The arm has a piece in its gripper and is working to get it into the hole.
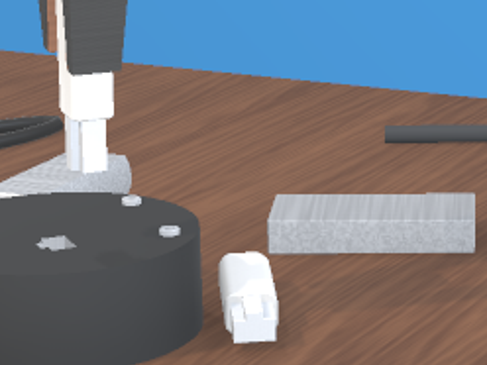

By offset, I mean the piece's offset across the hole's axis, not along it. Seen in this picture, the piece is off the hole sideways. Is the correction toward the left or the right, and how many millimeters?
Toward the left, 9.3 mm
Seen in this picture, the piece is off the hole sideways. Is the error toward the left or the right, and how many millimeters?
Toward the right, 9.3 mm
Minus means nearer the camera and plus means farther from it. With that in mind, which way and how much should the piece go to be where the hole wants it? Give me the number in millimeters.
+2.9 mm
